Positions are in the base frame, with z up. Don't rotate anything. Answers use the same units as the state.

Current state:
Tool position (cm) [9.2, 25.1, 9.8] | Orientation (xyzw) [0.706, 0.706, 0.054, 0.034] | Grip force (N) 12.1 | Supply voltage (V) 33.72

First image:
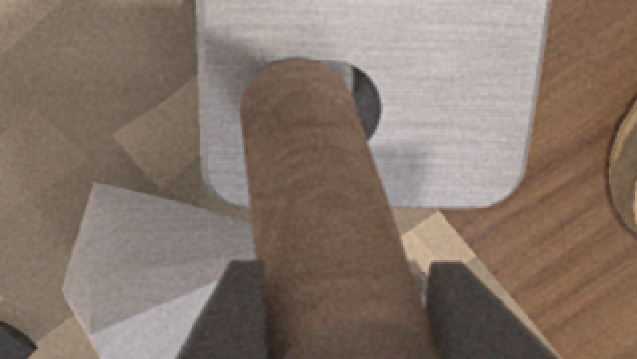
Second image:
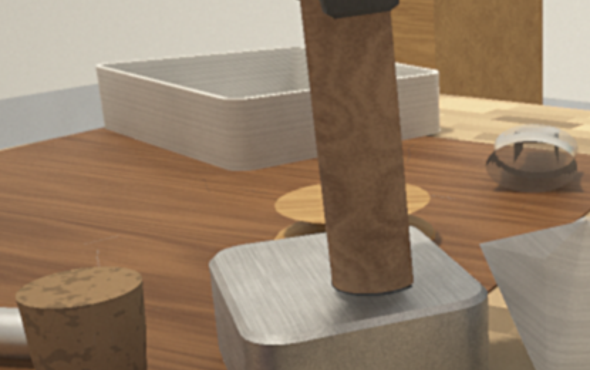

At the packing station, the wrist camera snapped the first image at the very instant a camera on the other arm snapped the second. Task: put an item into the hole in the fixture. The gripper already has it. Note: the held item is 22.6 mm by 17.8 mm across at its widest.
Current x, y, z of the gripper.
[9.2, 25.1, 9.8]

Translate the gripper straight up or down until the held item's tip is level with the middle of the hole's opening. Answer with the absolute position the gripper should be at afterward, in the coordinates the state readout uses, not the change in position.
[9.2, 25.1, 9.5]
